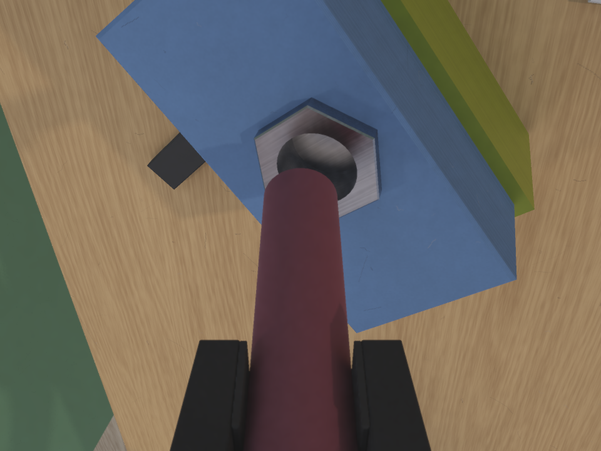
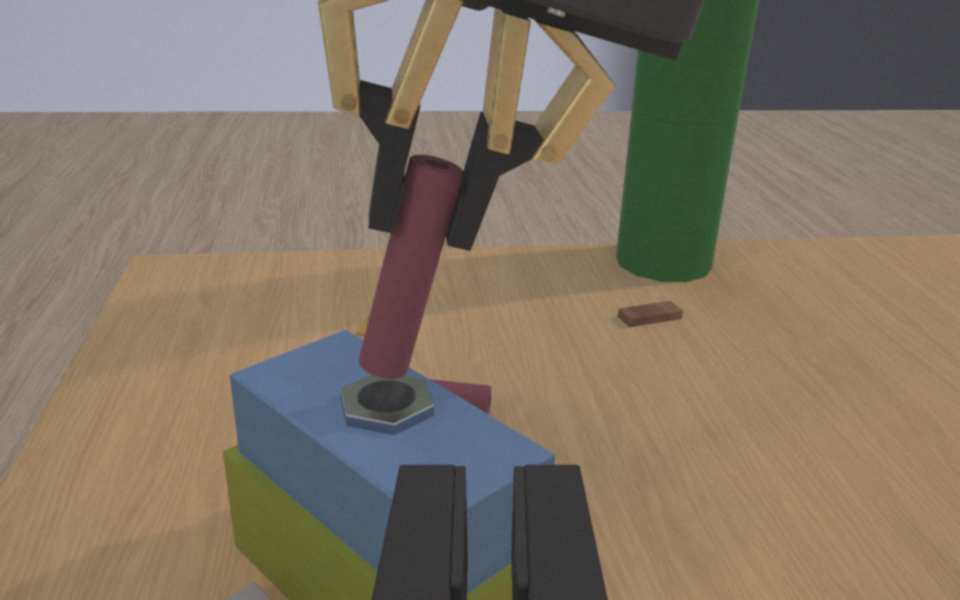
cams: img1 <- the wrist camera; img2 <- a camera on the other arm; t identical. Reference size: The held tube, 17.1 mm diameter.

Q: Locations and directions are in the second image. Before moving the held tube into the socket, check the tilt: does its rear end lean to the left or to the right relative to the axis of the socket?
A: right

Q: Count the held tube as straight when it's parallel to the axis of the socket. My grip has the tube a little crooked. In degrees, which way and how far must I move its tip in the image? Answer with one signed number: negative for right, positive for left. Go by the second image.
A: -14°
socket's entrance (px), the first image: [316, 169]
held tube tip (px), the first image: [300, 199]
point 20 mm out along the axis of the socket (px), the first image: [296, 217]
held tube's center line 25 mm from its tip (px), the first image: [300, 272]
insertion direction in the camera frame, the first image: [0.25, -0.60, 0.76]
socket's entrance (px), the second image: [386, 395]
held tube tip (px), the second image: [383, 365]
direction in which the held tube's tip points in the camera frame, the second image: [-0.28, 0.87, 0.40]
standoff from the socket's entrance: 12.6 mm
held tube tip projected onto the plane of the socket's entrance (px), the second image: [384, 396]
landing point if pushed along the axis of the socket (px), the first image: [313, 170]
